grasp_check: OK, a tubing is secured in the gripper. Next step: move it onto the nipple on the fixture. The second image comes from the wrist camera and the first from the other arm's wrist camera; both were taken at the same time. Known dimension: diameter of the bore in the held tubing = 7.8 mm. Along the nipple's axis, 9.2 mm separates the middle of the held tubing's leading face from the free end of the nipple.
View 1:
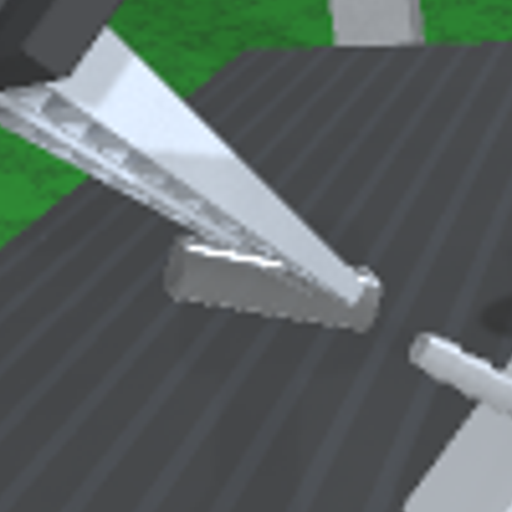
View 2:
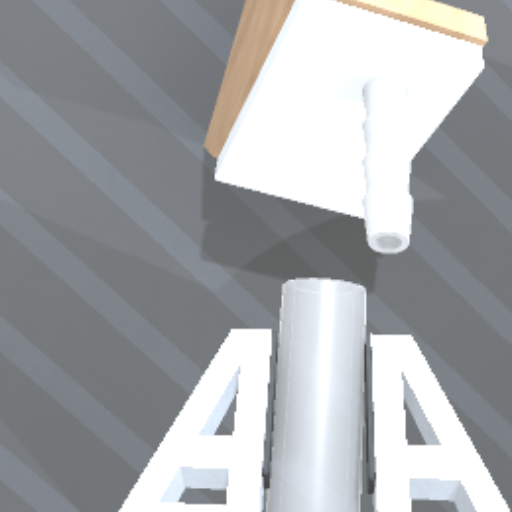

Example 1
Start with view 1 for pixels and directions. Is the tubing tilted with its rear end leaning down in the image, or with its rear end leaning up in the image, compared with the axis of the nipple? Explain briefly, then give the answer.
Leading end at (367, 300)
30 mm back along its center line: (209, 271)
If it were straight, that would be at (227, 222)
The difference has a component of 52.5 px down in the image
At about 5.88 px/mm, that's 52.5 / 5.88 = 8.9 mm
Its rear end leans asin(8.9 / 30) = 17° that way, so its leading end points up in the image
Final answer: down
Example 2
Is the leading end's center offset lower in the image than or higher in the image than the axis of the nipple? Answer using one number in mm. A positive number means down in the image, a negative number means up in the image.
-2.8
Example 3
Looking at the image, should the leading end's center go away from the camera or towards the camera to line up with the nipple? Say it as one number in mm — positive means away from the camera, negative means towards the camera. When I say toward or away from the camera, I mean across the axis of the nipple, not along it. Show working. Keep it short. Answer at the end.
View 1: leading end at (367, 300), nipple at (419, 347)
View 2: leading end at (324, 286), nipple at (388, 242)
Let g be the gap along the axis, d the offset away from view 1's camera, and s the offset downward in view 1
s ≈ -2.8 mm
In view 1 it looks 12.3 mm out along the axis: 0.89 g + 0.46 d = 12.3
In view 2 it looks -8.4 mm across the axis (right is positive): -0.98 d - 0.19 s = -8.4
Solving: g = 9.1 mm, d = 9.1 mm
Final answer: -9.1
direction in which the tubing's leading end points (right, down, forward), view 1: [0.86, 0.18, 0.48]
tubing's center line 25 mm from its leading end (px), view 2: (313, 508)
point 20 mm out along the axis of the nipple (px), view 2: (392, 386)
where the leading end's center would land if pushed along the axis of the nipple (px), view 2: (327, 225)
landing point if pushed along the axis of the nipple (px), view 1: (407, 322)
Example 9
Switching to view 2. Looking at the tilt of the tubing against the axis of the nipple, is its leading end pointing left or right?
right
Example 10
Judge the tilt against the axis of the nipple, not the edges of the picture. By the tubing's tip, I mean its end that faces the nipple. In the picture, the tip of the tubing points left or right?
right
